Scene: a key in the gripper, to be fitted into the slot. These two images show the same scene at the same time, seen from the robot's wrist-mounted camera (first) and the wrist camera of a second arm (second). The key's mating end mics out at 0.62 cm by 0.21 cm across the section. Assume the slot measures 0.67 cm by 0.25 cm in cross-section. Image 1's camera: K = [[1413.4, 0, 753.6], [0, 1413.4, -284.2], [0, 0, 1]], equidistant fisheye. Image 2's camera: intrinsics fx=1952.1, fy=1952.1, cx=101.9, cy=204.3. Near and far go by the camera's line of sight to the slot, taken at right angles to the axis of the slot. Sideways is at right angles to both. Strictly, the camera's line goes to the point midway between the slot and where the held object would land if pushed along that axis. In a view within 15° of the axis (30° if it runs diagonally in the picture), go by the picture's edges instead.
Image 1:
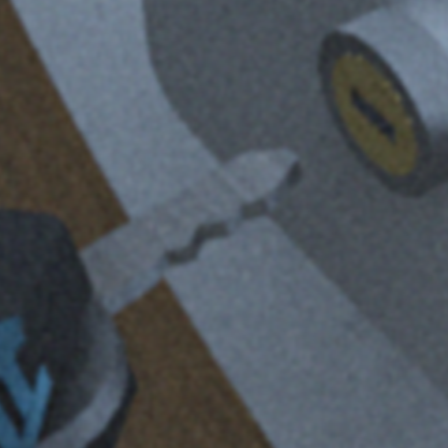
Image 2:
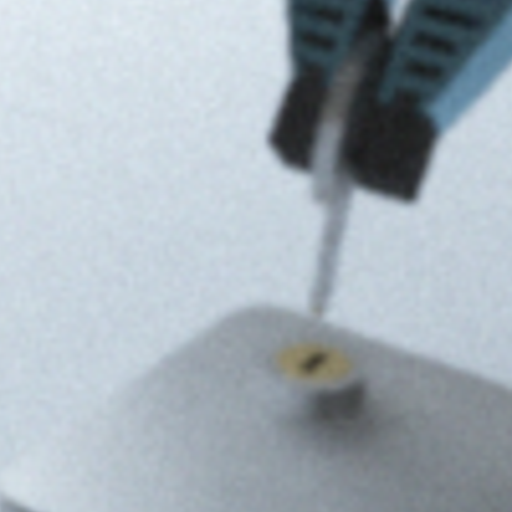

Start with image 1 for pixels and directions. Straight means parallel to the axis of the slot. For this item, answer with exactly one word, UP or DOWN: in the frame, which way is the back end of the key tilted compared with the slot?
DOWN
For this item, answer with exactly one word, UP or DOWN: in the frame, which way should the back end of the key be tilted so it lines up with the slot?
UP
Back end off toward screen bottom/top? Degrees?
Toward screen bottom, 3°
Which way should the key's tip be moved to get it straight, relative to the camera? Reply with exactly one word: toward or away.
away
